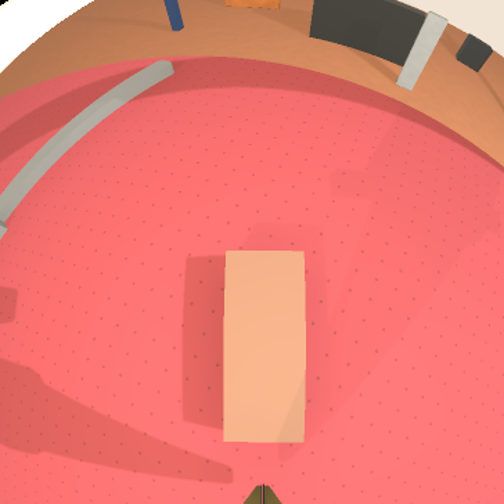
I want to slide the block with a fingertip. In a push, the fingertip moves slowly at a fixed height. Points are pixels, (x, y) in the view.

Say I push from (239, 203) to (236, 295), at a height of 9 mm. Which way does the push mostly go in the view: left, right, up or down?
down

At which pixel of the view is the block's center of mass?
(264, 345)

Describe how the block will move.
It slides, and turns counterclockwise by about 5° (seen from above).
